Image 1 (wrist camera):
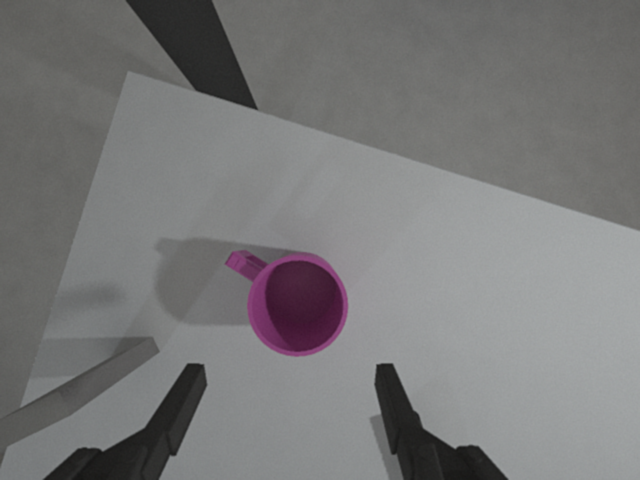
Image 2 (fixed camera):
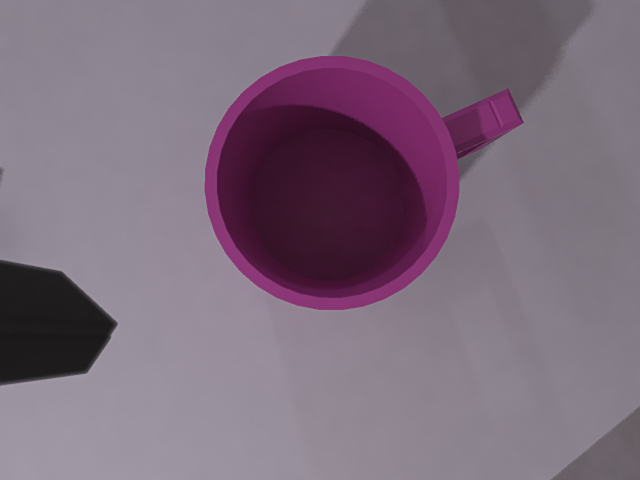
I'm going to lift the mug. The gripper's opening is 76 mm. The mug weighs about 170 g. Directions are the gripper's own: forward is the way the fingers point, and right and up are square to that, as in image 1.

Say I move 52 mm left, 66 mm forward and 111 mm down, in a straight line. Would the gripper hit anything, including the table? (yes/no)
no
